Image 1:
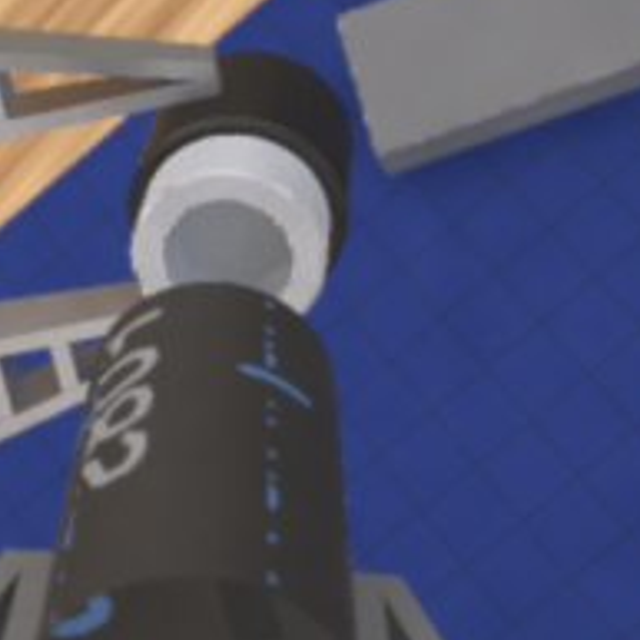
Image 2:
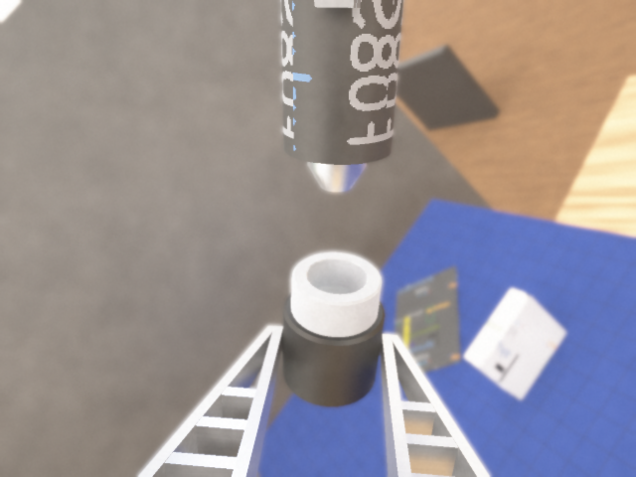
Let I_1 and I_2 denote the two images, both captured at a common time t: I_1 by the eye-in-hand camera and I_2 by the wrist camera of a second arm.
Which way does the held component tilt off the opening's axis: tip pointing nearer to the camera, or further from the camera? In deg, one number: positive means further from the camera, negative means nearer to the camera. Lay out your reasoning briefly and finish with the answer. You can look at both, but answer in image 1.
If it were straight, the held component would be seen about 32° from end-on
It's seen about 28° from end-on
Its back end leans 32 - 28 = 4° nearer to the camera, so its tip points further from the camera
Answer: 4
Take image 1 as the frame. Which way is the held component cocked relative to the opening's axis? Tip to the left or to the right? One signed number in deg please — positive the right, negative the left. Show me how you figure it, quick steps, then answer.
Tip at (215, 349)
30 mm back along its center line: (199, 605)
If it were straight, that would be at (157, 627)
The difference has a component of 36.6 px to the right
At about 18.08 px/mm, that's 36.6 / 18.08 = 2.0 mm
Its back end leans asin(2.0 / 30) = 4° that way, so its tip points to the left
Answer: -4
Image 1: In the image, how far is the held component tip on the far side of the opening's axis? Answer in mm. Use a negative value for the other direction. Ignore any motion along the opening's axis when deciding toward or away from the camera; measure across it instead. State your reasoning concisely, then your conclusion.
Image 1: tip at (215, 349), opening at (227, 260)
Image 2: tip at (336, 186), opening at (337, 275)
Let g be the gap along the axis, d the offset away from image 1's camera, and s the offset to the right in image 1
s ≈ 0.5 mm
In image 1 it looks 6.5 mm out along the axis: 0.48 g + 0.88 d = 6.5
In image 2 it looks 14.2 mm out along the axis: 0.82 g - 0.21 d + 0.54 s = 14.2
Solving: g = 16.6 mm, d = -1.6 mm
Answer: -1.6
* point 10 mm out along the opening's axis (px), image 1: (214, 321)
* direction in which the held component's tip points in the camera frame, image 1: [0.06, -0.40, 0.91]
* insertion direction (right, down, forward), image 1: [0.14, -0.45, 0.88]
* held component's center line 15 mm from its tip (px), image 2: (339, 91)
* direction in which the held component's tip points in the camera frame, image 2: [-0.01, 0.90, 0.43]
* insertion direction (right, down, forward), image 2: [-0.05, 0.86, 0.51]
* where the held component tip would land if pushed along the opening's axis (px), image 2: (329, 271)
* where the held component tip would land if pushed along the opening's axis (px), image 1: (237, 243)
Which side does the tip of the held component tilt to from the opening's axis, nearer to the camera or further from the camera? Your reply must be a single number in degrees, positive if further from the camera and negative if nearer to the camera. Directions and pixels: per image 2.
-5
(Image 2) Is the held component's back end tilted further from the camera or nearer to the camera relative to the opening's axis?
further
